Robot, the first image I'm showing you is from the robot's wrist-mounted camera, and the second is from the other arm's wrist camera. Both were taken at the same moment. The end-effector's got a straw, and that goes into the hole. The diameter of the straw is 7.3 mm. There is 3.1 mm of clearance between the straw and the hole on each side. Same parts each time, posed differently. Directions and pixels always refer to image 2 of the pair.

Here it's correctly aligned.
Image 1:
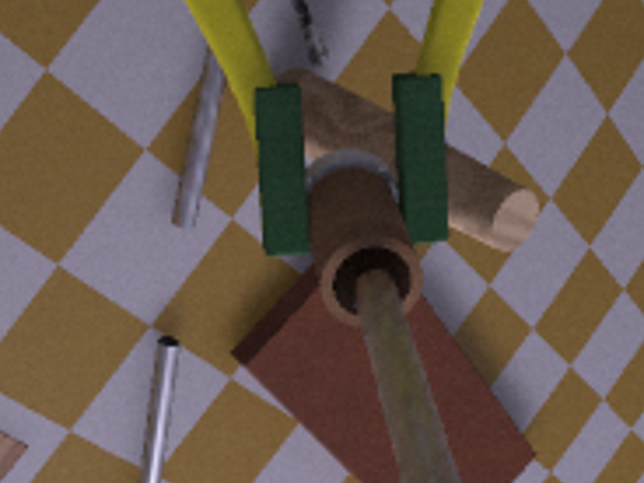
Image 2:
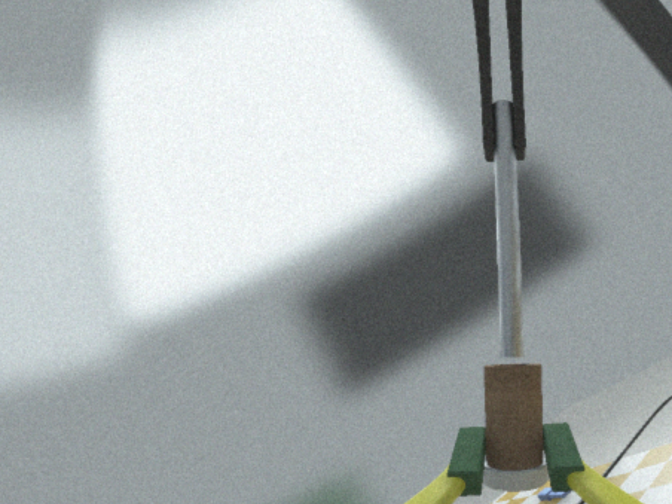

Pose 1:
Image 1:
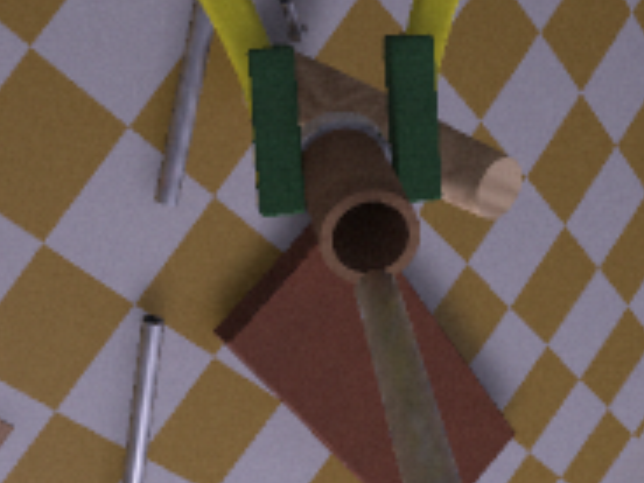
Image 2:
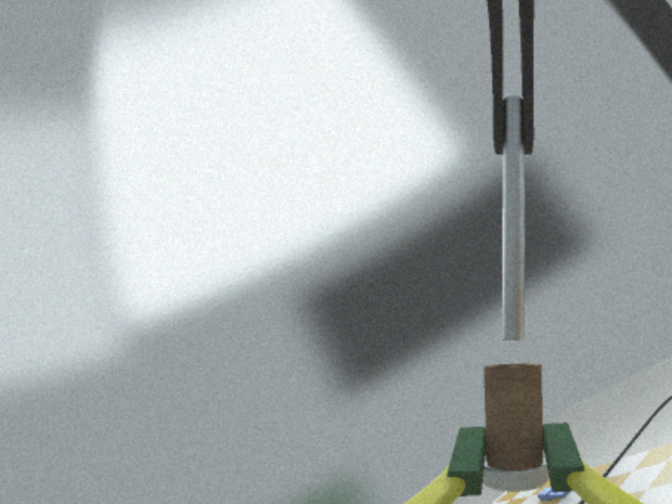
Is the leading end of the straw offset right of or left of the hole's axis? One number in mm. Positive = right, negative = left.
0.4

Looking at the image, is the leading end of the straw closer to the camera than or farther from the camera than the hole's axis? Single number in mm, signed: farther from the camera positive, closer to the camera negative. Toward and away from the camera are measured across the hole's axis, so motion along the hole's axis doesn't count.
5.9

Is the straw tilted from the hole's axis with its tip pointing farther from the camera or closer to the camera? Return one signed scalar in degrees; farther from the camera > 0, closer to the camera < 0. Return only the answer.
0

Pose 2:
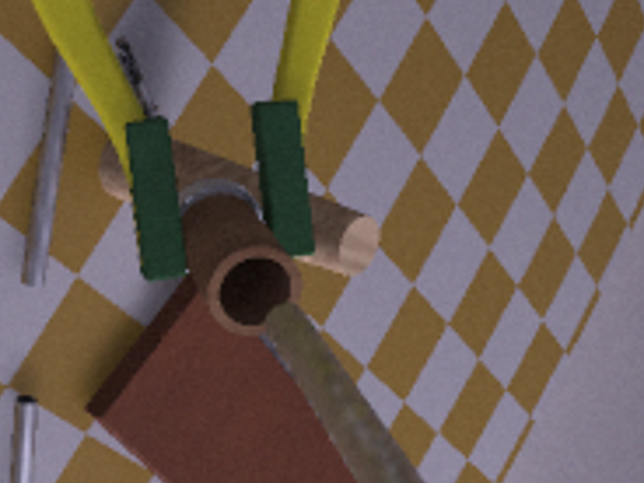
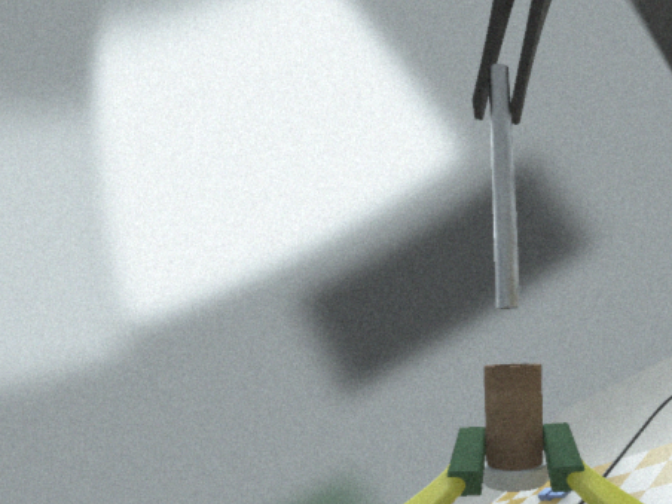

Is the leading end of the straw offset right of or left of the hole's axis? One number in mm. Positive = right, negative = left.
-0.9

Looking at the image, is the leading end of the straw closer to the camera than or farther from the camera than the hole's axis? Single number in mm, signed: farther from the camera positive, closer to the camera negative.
-1.5

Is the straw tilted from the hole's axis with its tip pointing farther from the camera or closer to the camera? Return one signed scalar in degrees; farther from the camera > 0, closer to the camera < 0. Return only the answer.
0

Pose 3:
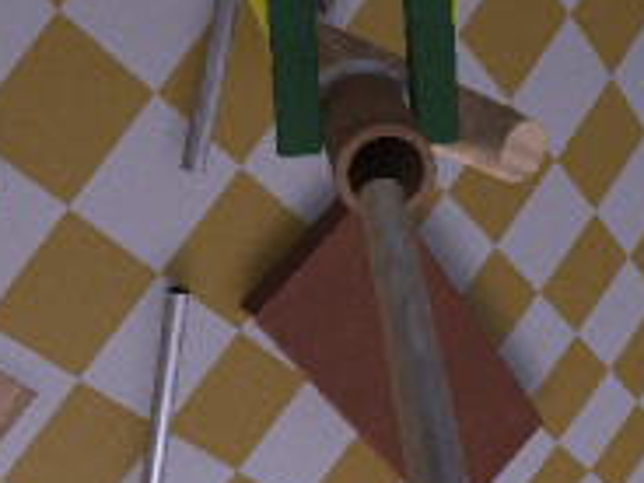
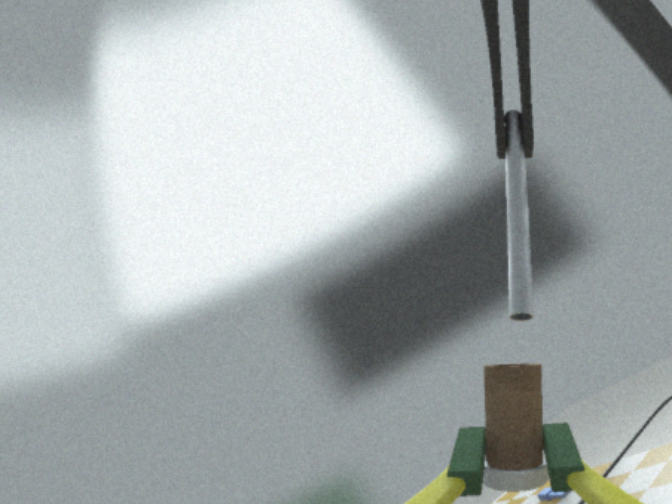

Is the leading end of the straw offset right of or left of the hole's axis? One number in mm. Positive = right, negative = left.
3.1

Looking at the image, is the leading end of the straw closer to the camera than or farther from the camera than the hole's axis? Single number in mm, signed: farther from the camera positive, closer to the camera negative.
-1.9

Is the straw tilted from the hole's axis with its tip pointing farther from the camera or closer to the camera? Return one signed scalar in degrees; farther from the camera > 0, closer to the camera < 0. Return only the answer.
-17
